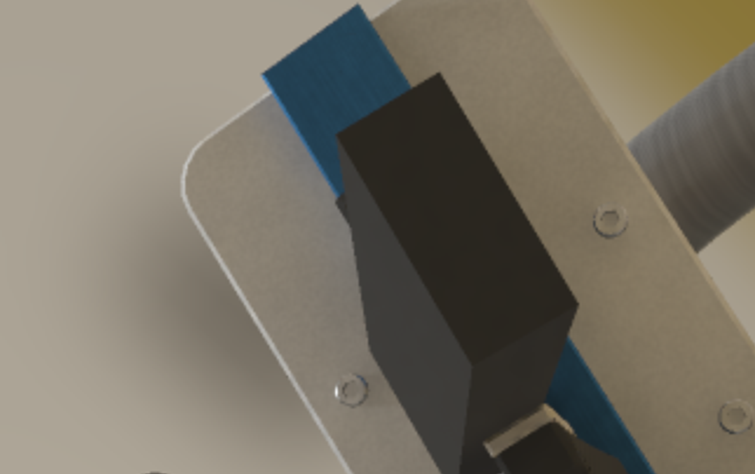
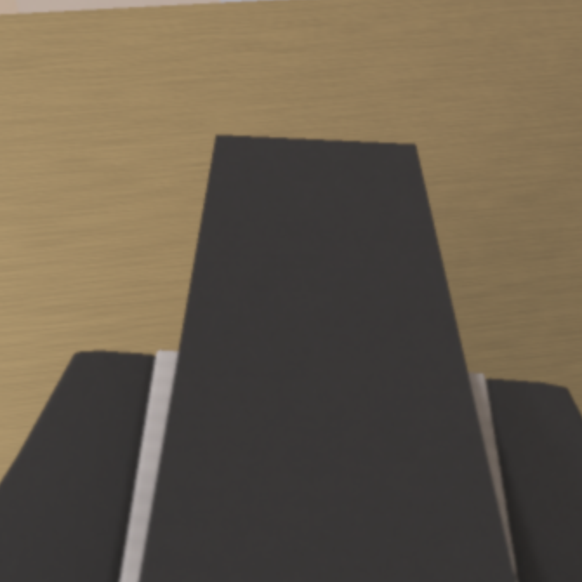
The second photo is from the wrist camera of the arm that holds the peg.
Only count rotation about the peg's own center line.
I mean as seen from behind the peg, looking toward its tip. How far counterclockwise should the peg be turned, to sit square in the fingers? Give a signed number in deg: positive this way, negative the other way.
-1

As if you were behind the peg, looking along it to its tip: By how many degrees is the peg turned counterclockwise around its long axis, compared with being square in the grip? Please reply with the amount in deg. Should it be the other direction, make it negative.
+1

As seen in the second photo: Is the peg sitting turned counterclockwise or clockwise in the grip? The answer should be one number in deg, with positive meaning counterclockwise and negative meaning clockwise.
+1
